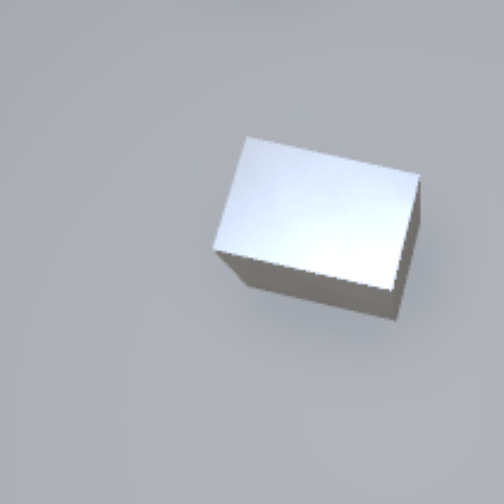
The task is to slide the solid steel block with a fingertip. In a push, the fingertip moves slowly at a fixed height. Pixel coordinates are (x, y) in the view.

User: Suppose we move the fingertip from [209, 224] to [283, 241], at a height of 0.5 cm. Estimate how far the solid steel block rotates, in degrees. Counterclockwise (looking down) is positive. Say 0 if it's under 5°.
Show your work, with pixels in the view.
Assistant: In the view, it goes mostly right.
The center of mass is at [327, 235]. Projected to the push's height, it's at [333, 252].
The push's line passes through the center of mass.
Pushing right, through the center of mass, slides it with almost no turn.
Answer: 0
